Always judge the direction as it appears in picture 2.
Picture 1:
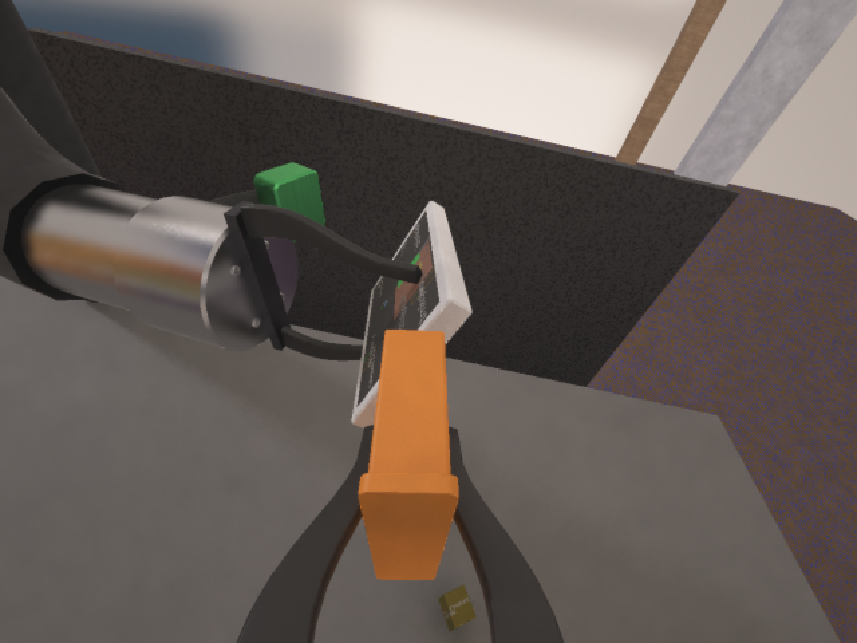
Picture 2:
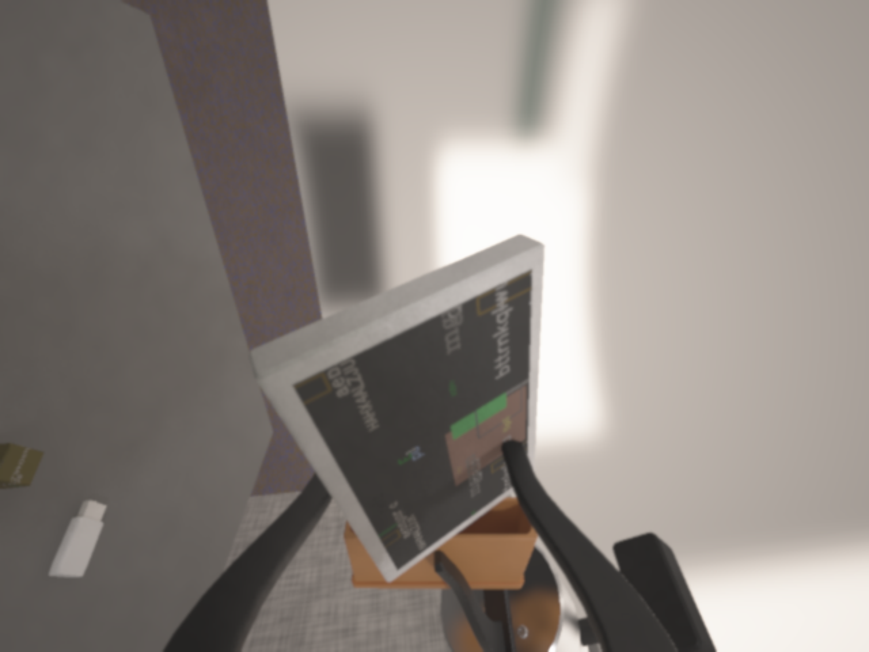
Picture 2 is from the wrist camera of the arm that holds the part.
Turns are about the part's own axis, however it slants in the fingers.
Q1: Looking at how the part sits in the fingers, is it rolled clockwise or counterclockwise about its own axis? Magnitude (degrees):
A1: Counterclockwise, 31 degrees
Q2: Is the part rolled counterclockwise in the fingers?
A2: Yes
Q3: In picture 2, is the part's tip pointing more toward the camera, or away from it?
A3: Away
